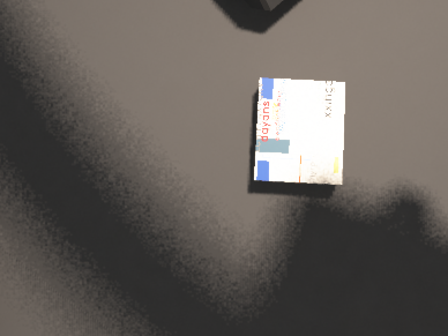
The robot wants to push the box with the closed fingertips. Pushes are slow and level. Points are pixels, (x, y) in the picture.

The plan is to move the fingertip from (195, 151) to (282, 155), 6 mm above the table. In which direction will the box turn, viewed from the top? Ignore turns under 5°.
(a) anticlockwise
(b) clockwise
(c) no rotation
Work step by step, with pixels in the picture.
In the picture, it goes mostly right.
The center of mass is at (298, 132).
The push's line passes below the center of mass.
Pushing right, below the center of mass, turns it counterclockwise.
Answer: a
